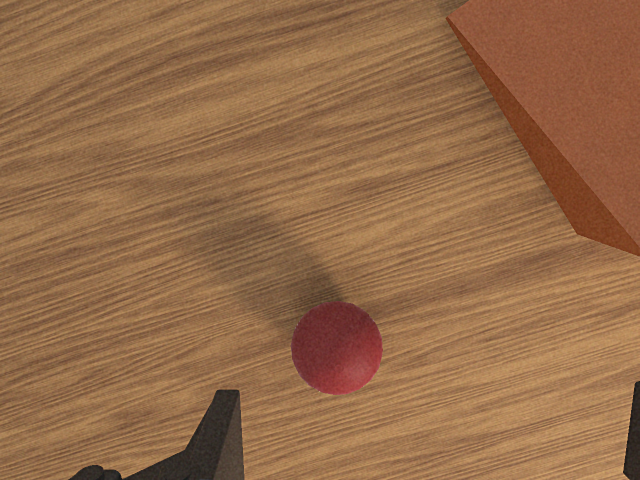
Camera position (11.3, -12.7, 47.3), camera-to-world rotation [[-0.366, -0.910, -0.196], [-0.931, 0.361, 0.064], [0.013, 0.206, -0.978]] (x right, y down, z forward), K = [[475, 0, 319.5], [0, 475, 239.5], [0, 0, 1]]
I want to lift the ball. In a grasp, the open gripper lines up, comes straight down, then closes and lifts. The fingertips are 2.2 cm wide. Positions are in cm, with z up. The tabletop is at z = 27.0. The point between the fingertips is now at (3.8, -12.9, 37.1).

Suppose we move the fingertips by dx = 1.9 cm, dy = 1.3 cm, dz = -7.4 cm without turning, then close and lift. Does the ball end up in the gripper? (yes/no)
no
